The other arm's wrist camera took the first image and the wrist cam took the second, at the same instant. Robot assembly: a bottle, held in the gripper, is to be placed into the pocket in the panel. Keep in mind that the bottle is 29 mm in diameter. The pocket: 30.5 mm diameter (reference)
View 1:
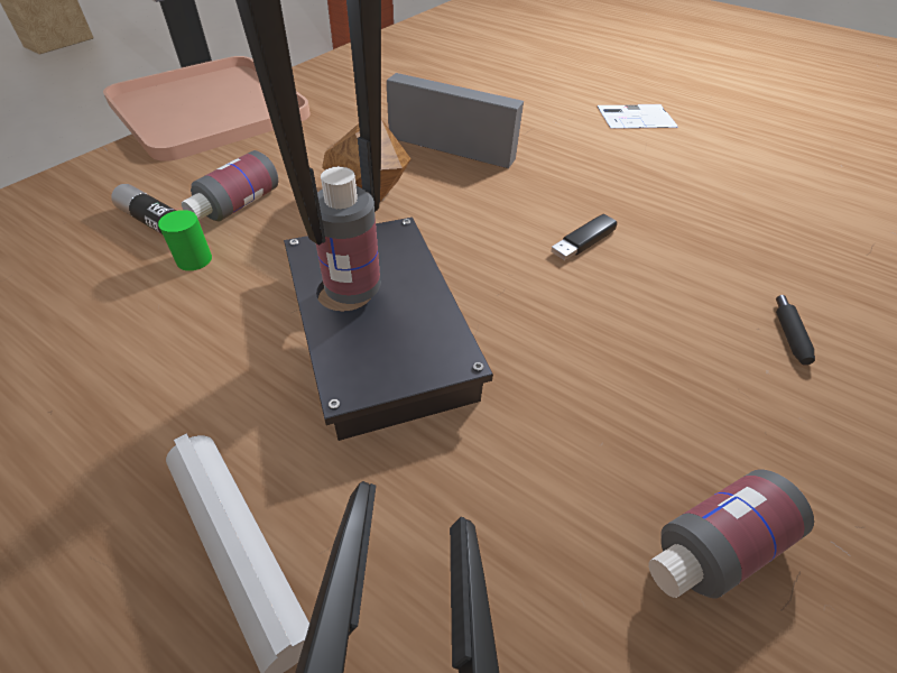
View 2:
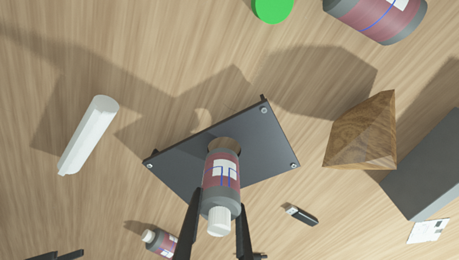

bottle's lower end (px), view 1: (352, 287)
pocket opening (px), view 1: (345, 290)
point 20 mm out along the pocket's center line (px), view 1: (340, 261)
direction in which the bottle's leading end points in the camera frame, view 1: [-0.03, 0.67, 0.74]
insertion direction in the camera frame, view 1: [-0.03, 0.67, 0.74]
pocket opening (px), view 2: (224, 150)
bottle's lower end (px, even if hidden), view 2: (222, 158)
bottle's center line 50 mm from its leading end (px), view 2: (219, 208)
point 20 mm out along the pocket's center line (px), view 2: (223, 166)
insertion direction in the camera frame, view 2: [0.00, -0.56, 0.83]
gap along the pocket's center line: 5.2 mm
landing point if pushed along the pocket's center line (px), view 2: (222, 155)
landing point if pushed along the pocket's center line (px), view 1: (353, 294)
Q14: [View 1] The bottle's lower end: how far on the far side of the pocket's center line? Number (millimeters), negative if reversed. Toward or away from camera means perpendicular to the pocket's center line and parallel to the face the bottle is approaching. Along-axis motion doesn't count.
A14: -3.7
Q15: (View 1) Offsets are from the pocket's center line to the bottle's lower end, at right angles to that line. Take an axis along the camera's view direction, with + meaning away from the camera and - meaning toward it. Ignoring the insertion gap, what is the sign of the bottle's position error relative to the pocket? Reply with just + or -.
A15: -
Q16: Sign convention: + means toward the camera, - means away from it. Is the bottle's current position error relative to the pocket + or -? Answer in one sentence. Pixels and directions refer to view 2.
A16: The error is -.
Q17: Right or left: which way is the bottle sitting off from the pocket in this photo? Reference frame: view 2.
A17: left
